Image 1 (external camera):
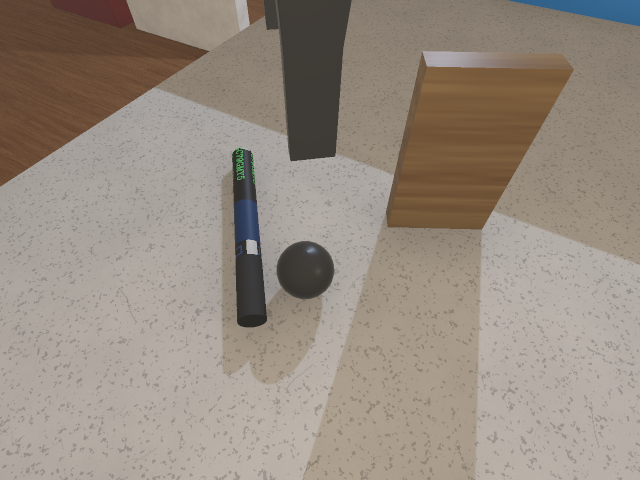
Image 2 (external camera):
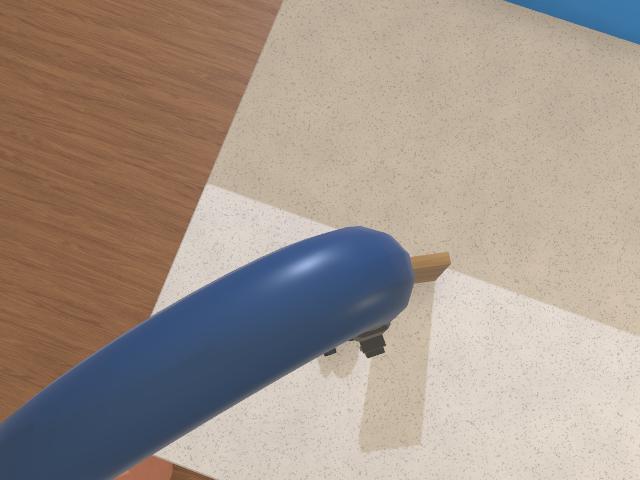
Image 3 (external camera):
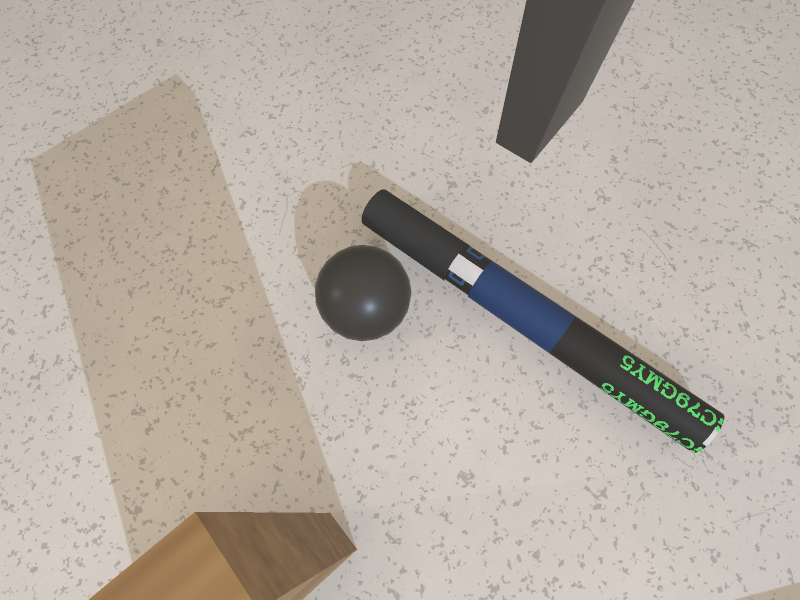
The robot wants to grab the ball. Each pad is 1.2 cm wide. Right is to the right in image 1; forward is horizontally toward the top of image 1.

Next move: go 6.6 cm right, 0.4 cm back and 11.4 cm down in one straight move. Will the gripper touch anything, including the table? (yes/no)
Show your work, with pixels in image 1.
Path of the gripper's tip: (293, 77) to (417, 271)
Height above the table: 13.1 cm to 1.7 cm
After 11.1 cm, a finger hits the tall block at (426, 66).
Answer: yes
